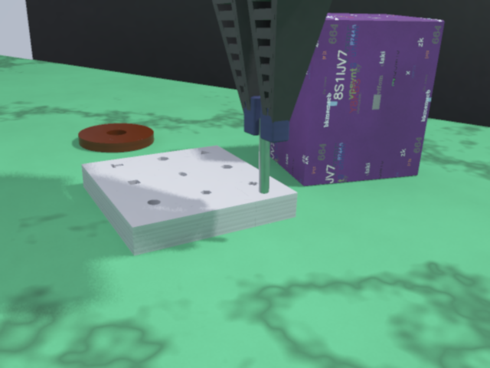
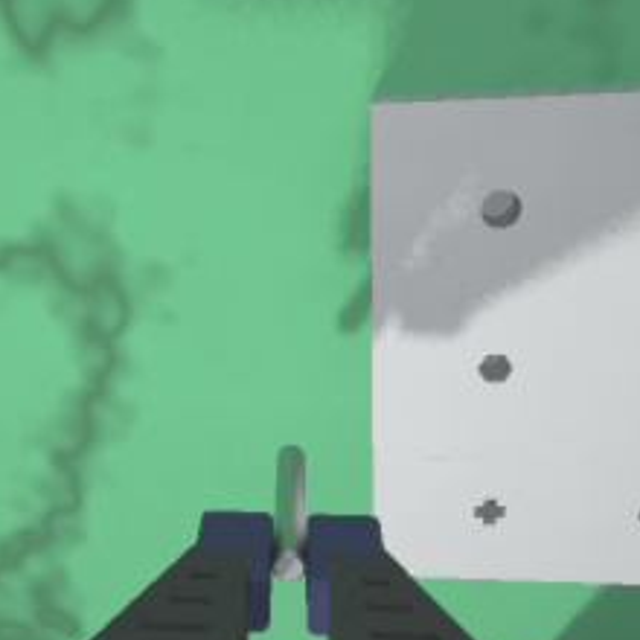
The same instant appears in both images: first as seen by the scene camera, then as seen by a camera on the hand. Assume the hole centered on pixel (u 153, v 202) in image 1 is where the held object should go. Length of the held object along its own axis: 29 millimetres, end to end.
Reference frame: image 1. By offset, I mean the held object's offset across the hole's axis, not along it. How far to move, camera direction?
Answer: 11 mm away from the camera.
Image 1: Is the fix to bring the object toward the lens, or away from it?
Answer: Away from the lens, 11 mm.
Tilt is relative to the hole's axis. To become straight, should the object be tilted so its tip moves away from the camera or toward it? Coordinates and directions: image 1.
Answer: It should be tilted so its tip moves away from the camera.
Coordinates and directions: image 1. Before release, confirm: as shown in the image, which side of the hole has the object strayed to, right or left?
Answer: Right
